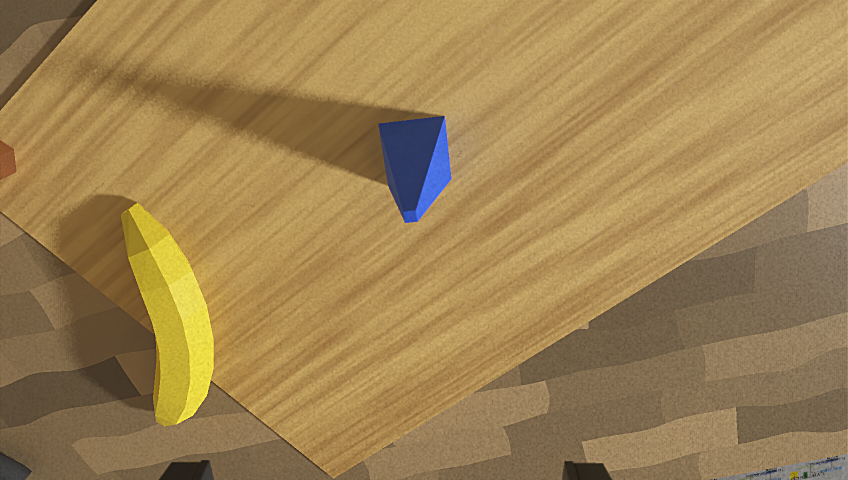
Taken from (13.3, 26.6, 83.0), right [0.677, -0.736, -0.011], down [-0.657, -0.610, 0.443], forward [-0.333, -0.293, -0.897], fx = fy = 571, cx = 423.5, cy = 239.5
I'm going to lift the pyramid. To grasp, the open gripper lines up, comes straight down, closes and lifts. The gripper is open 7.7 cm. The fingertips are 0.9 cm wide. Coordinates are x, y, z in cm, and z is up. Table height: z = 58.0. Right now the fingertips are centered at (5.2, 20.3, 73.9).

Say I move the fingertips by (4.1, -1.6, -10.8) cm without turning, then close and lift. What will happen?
A finger hits the pyramid on the way in.
